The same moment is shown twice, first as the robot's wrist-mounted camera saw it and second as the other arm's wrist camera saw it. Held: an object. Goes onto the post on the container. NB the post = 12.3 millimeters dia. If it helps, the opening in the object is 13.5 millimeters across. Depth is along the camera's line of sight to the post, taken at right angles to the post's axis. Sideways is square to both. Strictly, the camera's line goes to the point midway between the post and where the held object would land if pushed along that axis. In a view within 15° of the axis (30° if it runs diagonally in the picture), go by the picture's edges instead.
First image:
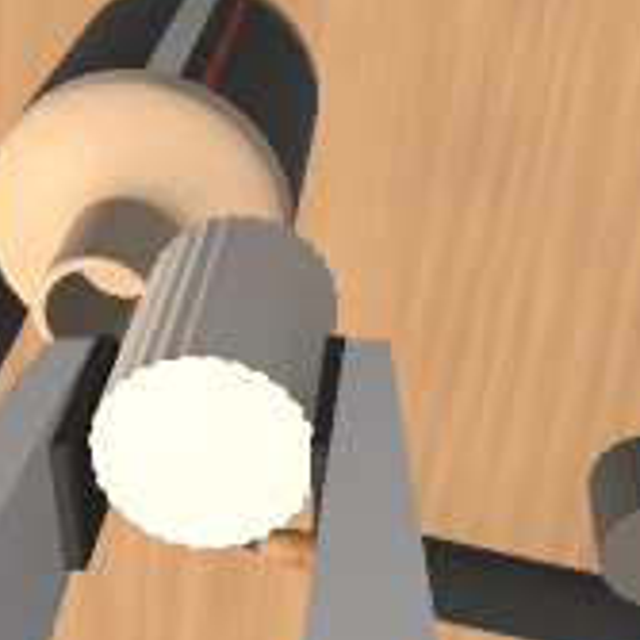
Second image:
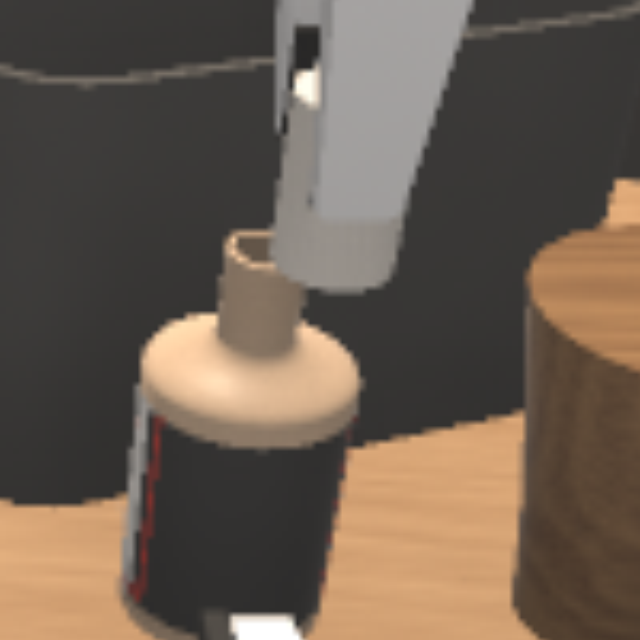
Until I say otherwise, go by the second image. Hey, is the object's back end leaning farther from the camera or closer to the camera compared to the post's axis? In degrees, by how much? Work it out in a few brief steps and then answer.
If it were straight, the object would be seen about 62° from end-on
It's seen about 62° from end-on
Its back end leans 62 - 62 = 0°
Answer: 0°

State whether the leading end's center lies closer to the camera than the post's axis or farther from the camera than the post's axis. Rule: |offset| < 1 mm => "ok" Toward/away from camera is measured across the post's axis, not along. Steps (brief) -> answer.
The second image: leading end at [331, 260], post at [268, 248]
The first image: leading end at [243, 301], post at [96, 315]
Let g be the gap along the axis, d the offset away from the second image's camera, and s the offset to the right in the second image
s ≈ 9.0 mm
In the second image it looks -0.5 mm out along the axis: 0.88 g + 0.47 d - 0.01 s = -0.5
In the first image it looks 11.5 mm across the axis (right is positive): -0.98 d - 0.18 s = 11.5
Solving: g = 6.7 mm, d = -13.4 mm
Answer: closer

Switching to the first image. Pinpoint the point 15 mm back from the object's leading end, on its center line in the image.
[221, 386]

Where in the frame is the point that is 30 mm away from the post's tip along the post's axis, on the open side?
[14, 497]

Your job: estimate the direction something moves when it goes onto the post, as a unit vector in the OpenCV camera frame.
[0.00, -0.43, 0.90]

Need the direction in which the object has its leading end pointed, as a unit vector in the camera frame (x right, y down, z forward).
[0.00, -0.43, 0.90]

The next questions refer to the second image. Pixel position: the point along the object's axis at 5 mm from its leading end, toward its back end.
[336, 228]

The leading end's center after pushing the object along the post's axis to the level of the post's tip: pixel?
[324, 301]

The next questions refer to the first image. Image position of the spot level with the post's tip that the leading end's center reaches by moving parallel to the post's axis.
[252, 268]
